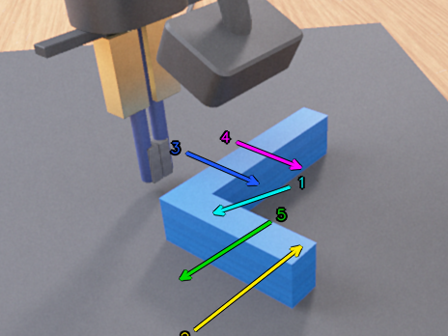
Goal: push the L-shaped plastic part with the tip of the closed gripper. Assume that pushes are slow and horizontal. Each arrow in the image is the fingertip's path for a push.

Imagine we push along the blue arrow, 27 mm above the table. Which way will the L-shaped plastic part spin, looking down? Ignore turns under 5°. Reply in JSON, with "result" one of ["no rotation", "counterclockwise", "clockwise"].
{"result": "no rotation"}

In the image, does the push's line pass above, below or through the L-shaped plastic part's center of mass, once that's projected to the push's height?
Through it

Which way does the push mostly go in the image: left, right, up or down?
right

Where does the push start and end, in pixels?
From (187, 153) to (256, 183)
